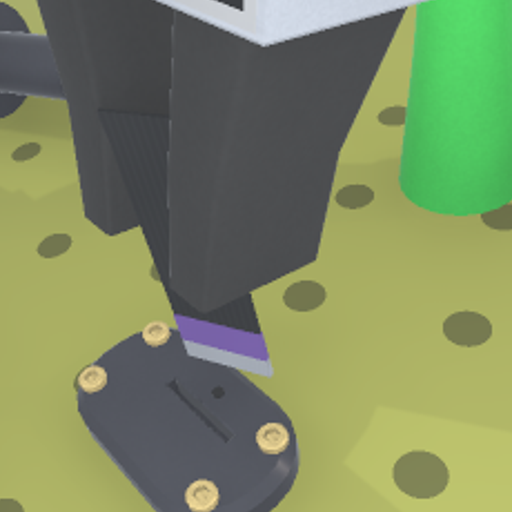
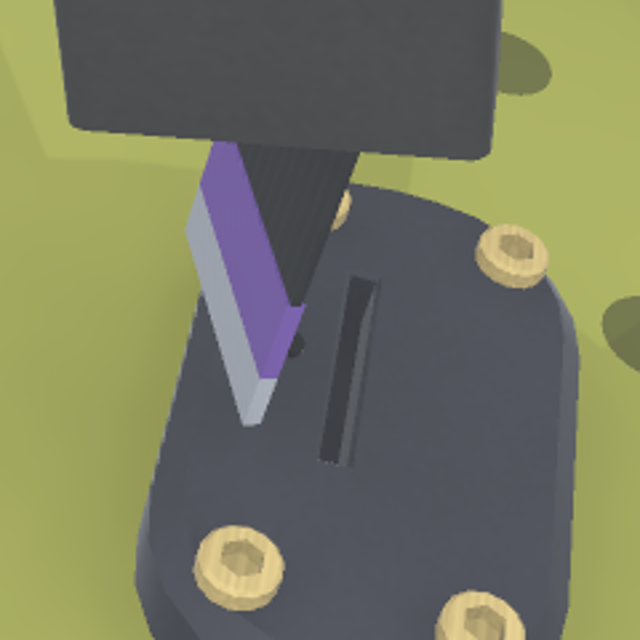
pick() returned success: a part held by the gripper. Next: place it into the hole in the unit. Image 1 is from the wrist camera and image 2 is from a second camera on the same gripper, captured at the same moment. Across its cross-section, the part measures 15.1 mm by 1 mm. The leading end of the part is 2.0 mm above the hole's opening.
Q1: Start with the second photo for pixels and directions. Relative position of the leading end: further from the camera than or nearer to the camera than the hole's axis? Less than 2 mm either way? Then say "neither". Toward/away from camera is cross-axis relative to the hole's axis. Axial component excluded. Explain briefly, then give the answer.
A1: The second photo: leading end at (220, 323), hole at (350, 363)
The first photo: leading end at (229, 363), hole at (199, 408)
Let g be the gap along the axis, d the offset away from the second photo's camera, and s the offset to the right in the second photo
s ≈ -8.1 mm
In the second photo it looks -0.6 mm out along the axis: 0.71 g + 0.7 d + 0.03 s = -0.6
In the first photo it looks 5.0 mm out along the axis: 0.61 g - 0.76 d - 0.23 s = 5.0
Solving: g = 2.0 mm, d = -2.5 mm
So: Nearer
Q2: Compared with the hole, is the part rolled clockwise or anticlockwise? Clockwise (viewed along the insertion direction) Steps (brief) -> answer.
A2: Across its leading end, its midline runs from (212, 323) to (229, 323)
Matched to the hole, that would run from (212, 320) to (229, 325)
So it's rolled about 24° anticlockwise
So: Anticlockwise
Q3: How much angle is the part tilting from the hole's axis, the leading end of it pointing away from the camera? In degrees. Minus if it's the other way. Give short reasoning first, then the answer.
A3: If it were straight, the part would be seen about 45° from end-on
It's seen about 44° from end-on
Its back end leans 45 - 44 = 1° nearer to the camera, so its leading end points further from the camera
So: +1
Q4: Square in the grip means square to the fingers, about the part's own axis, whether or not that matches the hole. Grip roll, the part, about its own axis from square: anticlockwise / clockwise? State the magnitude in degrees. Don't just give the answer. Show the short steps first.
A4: Across its leading end, its midline runs from (212, 323) to (229, 323)
Square in the fingers, that would run from (212, 320) to (229, 325)
So it's rolled about 24° anticlockwise
So: Anticlockwise, 24 deg
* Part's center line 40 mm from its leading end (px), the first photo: (164, 166)
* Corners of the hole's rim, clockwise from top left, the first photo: (166, 383), (174, 377), (234, 434), (226, 441)
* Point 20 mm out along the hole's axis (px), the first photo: (169, 324)
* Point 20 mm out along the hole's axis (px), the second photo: (443, 117)
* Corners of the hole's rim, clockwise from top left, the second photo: (352, 271), (377, 278), (348, 463), (320, 456)
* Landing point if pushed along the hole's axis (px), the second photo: (213, 346)
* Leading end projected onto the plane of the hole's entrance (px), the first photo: (232, 371)
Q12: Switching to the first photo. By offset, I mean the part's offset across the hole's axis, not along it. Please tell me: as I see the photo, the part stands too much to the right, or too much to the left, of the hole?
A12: Too much to the right
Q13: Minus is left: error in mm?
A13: 6.8 mm
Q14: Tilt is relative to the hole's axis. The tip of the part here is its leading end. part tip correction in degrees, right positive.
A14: -2
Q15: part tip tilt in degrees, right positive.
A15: 2
